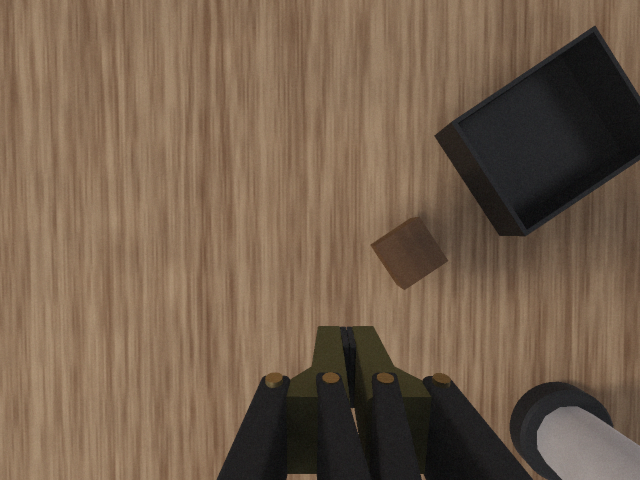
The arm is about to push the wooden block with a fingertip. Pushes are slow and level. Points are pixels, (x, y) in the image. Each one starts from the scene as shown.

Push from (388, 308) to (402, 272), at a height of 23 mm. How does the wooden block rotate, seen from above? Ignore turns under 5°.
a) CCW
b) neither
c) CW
a

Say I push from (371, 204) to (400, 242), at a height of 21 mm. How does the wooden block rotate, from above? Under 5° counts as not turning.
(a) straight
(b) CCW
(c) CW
a
